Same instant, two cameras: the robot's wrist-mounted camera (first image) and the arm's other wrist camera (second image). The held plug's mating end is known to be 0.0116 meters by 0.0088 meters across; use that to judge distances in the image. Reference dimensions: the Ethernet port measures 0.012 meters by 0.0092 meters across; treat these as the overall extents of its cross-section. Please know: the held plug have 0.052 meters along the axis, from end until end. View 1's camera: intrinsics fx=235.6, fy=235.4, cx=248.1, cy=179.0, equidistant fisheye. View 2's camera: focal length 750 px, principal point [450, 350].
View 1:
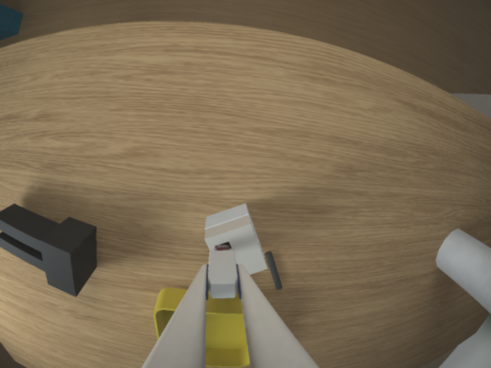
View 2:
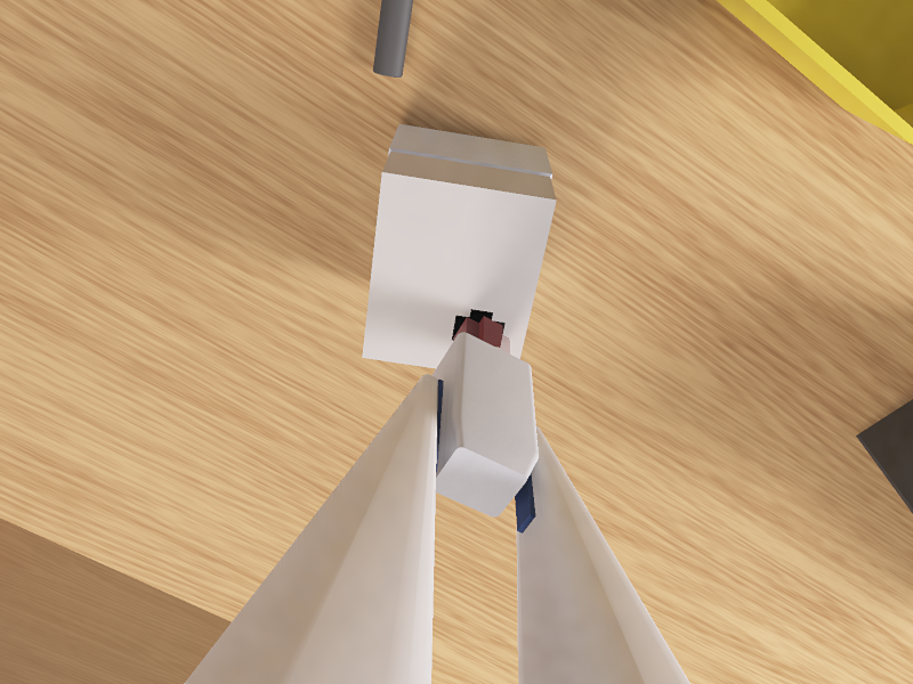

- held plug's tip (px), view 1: [222, 248]
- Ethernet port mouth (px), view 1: [223, 247]
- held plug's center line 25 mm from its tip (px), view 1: [222, 266]
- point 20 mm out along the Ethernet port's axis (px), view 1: [223, 261]
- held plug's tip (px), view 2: [481, 337]
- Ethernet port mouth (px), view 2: [478, 331]
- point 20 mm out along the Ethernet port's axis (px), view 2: [477, 375]
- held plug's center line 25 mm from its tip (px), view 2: [480, 397]
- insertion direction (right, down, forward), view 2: [0.04, -0.49, 0.87]
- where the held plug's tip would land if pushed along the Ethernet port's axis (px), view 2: [481, 333]
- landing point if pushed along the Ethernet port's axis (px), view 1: [222, 247]

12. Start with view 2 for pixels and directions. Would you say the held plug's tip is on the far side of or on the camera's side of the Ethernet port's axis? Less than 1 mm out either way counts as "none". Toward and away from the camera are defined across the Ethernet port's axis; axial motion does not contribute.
none

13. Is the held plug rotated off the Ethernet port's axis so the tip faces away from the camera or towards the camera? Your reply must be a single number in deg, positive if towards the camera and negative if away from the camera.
1

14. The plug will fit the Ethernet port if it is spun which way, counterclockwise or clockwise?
counterclockwise

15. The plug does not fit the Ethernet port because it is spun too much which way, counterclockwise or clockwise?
clockwise

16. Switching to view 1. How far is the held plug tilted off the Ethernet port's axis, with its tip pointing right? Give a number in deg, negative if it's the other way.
0
